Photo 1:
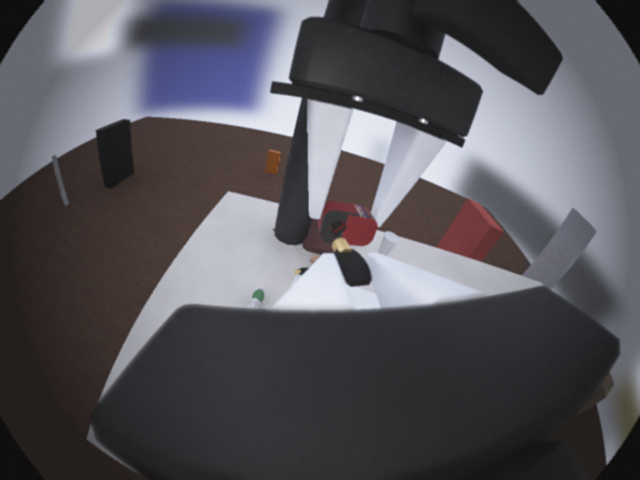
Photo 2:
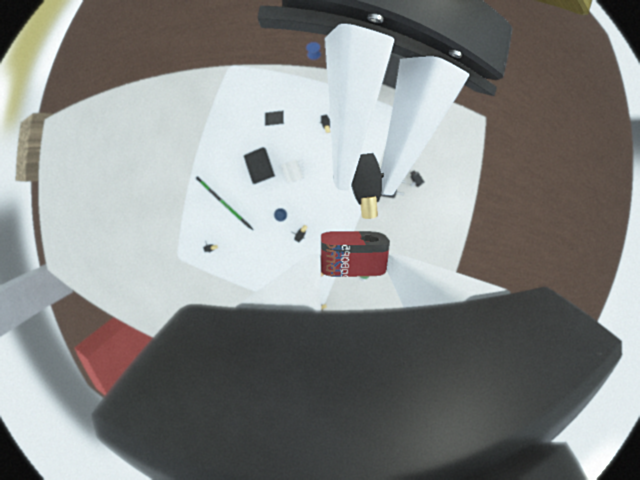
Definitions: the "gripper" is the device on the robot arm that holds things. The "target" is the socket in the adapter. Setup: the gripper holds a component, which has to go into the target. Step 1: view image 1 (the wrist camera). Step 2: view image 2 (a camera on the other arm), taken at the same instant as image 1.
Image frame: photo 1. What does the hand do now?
Swing the component's rear end 8° left and 4° towards the camera, pivoting on its leading end. Move the component 2.4 mm right and 3.7 mm towards the camera. Then slide it straight in.
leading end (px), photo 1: (339, 243)
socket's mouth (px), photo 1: (338, 227)
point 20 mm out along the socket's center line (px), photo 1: (345, 248)
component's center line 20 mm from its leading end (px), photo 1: (352, 268)
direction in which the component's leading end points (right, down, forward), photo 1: [-0.27, -0.57, 0.78]
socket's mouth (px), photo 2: (369, 238)
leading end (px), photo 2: (369, 216)
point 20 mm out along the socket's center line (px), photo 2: (372, 197)
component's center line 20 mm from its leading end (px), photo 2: (365, 175)
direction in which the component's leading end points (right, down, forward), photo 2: [0.16, 0.92, 0.35]
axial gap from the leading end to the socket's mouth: 9.7 mm
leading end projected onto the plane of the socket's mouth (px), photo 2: (368, 235)
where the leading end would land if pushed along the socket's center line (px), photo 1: (336, 234)

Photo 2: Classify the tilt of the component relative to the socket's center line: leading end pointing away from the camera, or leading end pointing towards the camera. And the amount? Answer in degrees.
3° away
